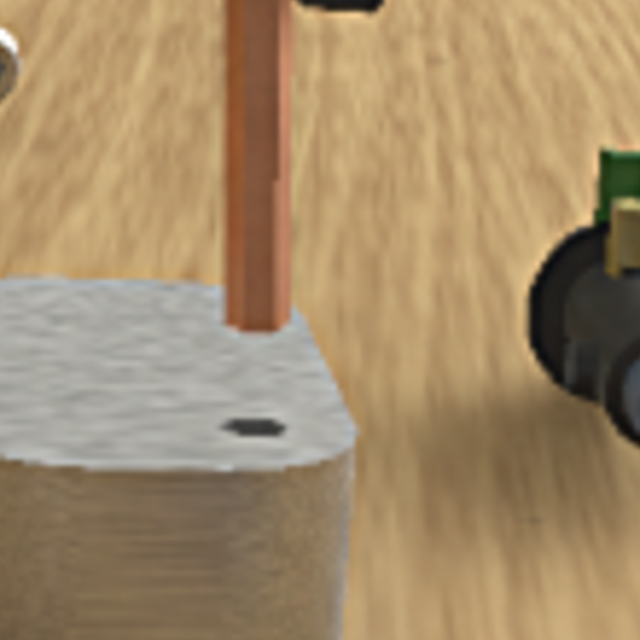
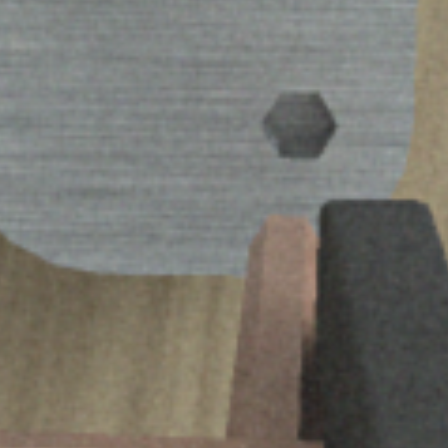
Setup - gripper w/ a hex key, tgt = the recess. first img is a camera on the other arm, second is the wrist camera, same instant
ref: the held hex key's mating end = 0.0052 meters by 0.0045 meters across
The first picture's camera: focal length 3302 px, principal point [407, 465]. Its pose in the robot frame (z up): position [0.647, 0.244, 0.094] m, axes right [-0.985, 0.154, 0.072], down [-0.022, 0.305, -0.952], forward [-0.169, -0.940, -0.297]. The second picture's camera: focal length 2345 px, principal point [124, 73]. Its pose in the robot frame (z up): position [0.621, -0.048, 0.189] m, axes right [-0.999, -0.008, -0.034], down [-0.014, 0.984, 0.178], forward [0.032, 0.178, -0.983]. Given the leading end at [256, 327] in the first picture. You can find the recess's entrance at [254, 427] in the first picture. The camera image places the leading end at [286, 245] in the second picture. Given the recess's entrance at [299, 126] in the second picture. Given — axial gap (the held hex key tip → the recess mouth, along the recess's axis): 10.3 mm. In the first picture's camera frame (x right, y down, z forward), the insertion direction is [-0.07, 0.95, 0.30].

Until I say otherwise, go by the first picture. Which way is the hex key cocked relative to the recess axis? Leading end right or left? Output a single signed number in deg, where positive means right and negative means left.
3
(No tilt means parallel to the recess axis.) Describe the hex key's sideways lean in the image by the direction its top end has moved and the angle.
Left, 3°
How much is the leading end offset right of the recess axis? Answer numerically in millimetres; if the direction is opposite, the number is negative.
0
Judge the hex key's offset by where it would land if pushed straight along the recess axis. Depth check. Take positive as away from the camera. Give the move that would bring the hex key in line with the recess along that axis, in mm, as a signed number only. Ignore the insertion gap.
+7
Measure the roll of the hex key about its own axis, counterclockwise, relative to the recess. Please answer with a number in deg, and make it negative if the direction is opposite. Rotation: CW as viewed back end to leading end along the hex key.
0
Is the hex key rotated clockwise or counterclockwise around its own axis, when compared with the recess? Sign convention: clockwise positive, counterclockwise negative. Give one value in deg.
0
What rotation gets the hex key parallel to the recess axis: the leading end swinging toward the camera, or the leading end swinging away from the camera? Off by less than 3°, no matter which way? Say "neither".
neither
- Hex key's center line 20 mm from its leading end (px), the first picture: [258, 77]
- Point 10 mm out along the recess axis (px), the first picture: [261, 309]
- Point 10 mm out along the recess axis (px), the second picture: [304, 154]
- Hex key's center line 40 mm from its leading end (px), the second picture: [274, 425]
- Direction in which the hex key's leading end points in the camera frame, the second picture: [0.08, -0.17, 0.98]
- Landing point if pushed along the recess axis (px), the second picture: [281, 211]
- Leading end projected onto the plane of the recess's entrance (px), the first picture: [248, 451]
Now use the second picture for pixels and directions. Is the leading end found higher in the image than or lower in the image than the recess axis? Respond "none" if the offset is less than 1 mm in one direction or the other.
Lower
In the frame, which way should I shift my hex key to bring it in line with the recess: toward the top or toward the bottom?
top
